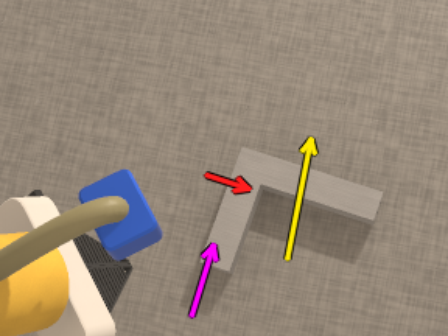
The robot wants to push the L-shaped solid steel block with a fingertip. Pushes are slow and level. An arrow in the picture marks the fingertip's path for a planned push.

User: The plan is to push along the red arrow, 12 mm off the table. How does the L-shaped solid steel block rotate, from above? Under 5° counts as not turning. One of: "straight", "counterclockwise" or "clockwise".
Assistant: straight
